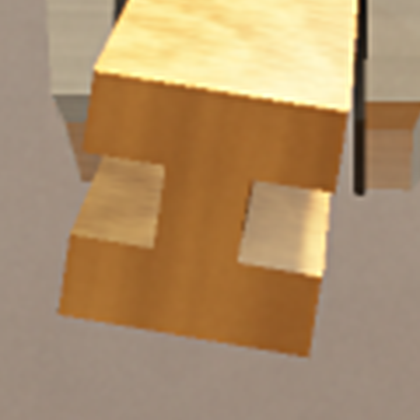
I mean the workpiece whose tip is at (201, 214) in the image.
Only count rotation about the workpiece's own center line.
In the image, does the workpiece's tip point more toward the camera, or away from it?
toward
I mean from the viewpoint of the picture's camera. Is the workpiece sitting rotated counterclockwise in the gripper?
no
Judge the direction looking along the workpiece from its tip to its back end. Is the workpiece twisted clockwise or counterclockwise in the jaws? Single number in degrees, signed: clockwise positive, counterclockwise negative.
8.1
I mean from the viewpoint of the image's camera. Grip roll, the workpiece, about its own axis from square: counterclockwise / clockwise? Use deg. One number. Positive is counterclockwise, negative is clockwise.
-8.1
